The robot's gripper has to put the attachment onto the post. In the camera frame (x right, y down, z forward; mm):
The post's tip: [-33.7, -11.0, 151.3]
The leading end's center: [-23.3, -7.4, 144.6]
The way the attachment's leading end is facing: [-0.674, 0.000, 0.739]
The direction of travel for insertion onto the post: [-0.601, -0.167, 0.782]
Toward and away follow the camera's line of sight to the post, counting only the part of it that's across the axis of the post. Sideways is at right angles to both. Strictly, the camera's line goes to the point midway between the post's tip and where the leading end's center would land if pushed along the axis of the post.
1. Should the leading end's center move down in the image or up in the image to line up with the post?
Up
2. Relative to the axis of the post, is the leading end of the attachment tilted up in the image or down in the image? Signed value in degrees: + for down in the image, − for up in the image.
10
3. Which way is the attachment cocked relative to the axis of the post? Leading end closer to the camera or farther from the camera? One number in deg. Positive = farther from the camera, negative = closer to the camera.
-3
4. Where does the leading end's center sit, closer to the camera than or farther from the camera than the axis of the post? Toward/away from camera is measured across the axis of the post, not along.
Farther
